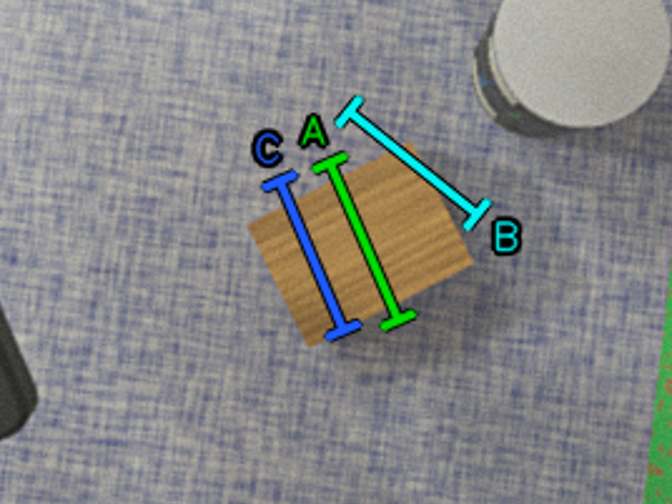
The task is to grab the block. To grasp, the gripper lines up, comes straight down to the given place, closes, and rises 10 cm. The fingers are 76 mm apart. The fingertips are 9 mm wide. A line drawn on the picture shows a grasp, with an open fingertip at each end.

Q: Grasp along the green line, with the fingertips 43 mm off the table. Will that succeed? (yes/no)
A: yes
